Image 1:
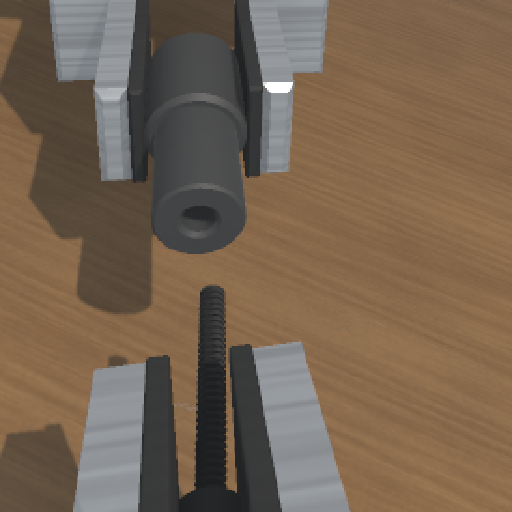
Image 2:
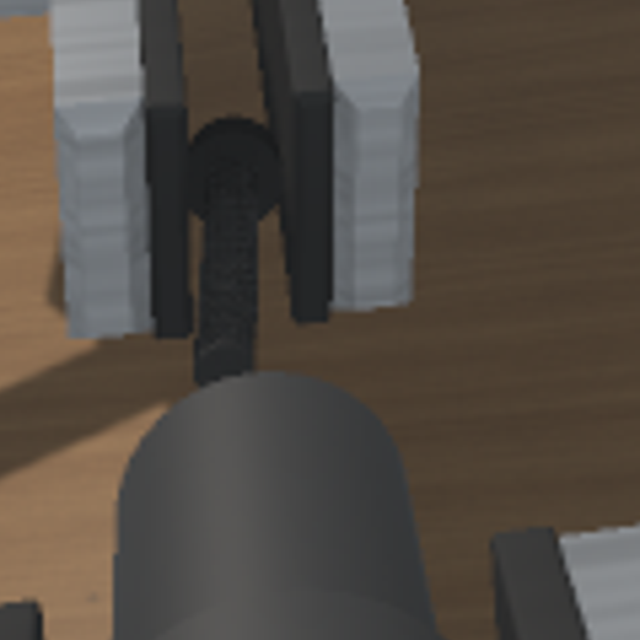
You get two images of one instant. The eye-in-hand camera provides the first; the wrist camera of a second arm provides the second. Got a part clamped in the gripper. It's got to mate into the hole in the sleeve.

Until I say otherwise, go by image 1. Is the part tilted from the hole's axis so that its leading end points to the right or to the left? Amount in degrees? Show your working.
Leading end at (212, 292)
20 mm back along its center line: (210, 486)
If it were straight, that would be at (222, 481)
The difference has a component of 11.4 px to the left
At about 11.21 px/mm, that's 11.4 / 11.21 = 1.0 mm
Its rear end leans asin(1.0 / 20) = 3° that way, so its leading end points to the right
=> Right, 3°

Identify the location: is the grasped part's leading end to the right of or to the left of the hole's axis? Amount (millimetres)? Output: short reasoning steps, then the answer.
Leading end at (212, 292), hole at (199, 222)
Gap along the axis ≈ 10.6 mm
Pushed straight in, it lands at (209, 221)
Its miss has a component of 9.9 px to the right
Scale that way ≈ 7.92 px/mm
Offset = 9.9 / 7.92 = 1.2 mm
=> Right, 1.2 mm
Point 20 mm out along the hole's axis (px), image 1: (204, 370)
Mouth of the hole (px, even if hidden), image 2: (262, 504)
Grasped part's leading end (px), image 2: (224, 373)
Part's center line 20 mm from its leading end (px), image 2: (231, 192)
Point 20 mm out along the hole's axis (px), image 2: (243, 272)
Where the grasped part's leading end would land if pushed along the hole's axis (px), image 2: (232, 509)
